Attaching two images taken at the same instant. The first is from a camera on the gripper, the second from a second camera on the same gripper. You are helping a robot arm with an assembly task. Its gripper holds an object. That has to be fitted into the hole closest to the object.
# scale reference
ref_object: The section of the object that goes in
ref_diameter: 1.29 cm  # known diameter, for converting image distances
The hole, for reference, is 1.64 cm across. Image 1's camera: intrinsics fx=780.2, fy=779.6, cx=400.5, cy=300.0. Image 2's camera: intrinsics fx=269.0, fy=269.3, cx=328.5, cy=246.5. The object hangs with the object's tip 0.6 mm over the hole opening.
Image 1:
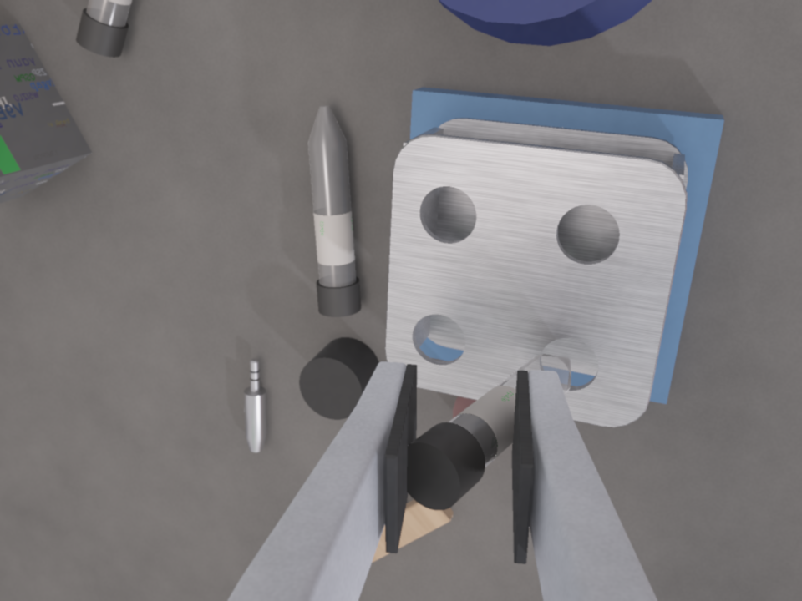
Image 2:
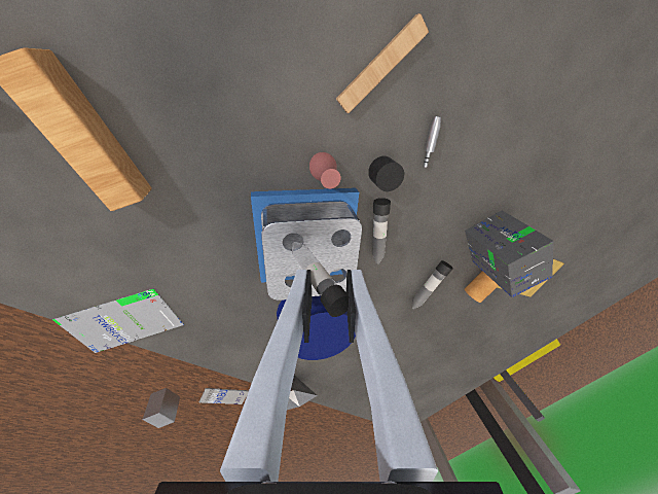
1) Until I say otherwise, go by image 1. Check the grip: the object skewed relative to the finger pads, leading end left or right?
right
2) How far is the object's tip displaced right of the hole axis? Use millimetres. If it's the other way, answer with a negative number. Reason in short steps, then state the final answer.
Leading end at x=565, y=362, hole at x=568, y=364
Gap along the axis ≈ 0.6 mm
Pushed straight in, it lands at x=566, y=361
Its miss has a component of 3.5 px left
Scale that way ≈ 3.65 px/mm
Offset = 3.5 / 3.65 = 1.0 mm
Final answer: -1.0
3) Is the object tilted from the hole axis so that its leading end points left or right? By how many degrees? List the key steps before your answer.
Leading end at x=565, y=362
50 mm back along its center line: x=478, y=434
If it were straight, that would be at x=533, y=454
The difference has a component of 59.1 px left
At about 4.47 px/mm, that's 59.1 / 4.47 = 13.2 mm
Its back end leans asin(13.2 / 50) = 15° that way, so its leading end points right
Final answer: right, 15 degrees
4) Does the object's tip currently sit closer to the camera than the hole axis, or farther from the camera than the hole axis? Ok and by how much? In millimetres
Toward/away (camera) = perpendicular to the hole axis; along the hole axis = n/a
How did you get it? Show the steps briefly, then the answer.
Image 1: leading end at x=565, y=362, hole at x=568, y=364
Image 2: leading end at x=294, y=243, hole at x=293, y=242
Let g be the gap along the axis, d the offset away from image 1's camera, and s the offset to the right in image 1
s ≈ -1.0 mm
In image 1 it looks -0.4 mm out along the axis: 0.44 g + 0.9 d = -0.4
In image 2 it looks 1.1 mm out along the axis: 0.54 g - 0.8 d - 0.25 s = 1.1
Solving: g = 0.5 mm, d = -0.7 mm
Final answer: closer, 0.7 mm
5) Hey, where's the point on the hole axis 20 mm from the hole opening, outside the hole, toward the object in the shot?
x=557, y=396
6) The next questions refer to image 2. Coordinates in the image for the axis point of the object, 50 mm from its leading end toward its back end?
x=323, y=283
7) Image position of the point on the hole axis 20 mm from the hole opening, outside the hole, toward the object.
x=296, y=257
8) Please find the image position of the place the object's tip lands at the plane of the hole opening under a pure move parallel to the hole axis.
x=294, y=243
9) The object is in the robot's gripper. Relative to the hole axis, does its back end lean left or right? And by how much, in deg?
right, 15 degrees
